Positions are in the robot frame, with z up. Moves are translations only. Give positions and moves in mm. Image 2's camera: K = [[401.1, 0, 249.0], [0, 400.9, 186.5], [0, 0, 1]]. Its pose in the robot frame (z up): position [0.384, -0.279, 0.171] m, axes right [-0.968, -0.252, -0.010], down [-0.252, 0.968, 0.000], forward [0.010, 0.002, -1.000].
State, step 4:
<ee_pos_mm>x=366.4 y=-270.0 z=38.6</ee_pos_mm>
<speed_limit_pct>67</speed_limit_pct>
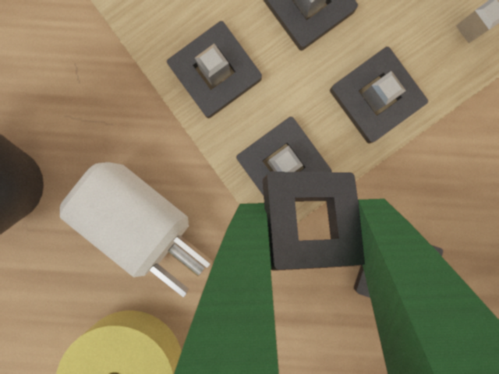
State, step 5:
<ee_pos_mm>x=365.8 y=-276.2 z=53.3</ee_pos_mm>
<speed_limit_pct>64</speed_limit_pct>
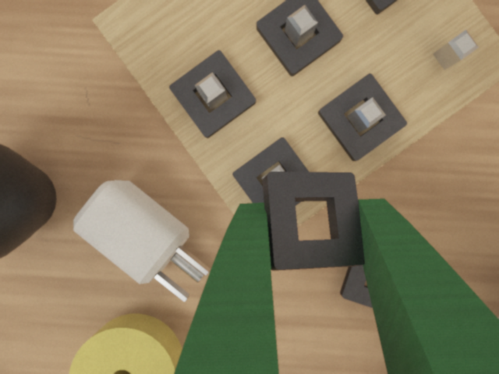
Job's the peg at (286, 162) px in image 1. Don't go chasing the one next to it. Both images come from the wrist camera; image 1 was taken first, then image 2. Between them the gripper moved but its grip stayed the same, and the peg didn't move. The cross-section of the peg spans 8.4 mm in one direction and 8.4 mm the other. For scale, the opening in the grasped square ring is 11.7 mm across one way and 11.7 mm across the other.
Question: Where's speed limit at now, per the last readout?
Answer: 64%
